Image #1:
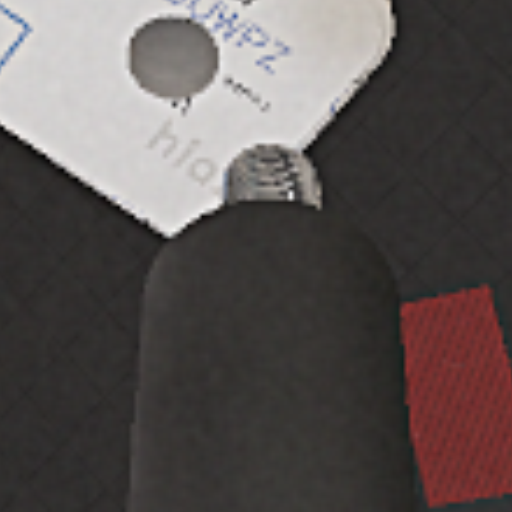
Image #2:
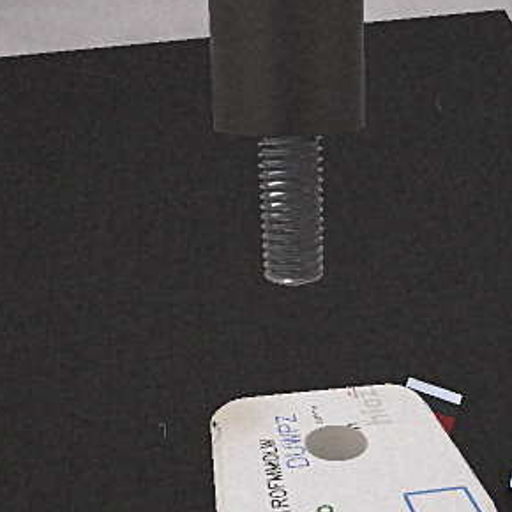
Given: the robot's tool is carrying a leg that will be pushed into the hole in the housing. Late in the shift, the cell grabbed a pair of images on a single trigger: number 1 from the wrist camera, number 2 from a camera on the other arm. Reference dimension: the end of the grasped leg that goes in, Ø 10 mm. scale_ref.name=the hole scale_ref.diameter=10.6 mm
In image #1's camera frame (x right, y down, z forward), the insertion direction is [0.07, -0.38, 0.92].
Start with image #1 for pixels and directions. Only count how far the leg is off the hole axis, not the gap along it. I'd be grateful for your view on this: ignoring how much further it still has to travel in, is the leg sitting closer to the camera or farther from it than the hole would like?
farther

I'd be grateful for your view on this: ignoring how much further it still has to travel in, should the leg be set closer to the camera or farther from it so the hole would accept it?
closer

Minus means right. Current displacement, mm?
-11 mm

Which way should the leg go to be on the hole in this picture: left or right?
left
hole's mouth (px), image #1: [173, 58]
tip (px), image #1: [270, 185]
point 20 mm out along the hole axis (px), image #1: [163, 136]
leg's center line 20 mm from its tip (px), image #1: [270, 290]
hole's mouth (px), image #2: [335, 442]
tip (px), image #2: [293, 275]
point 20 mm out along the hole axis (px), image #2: [336, 332]
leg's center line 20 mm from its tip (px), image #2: [290, 150]
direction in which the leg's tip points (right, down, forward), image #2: [0.02, 0.92, 0.39]
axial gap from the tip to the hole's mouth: 26 mm
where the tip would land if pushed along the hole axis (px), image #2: [297, 414]
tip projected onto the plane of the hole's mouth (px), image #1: [270, 77]
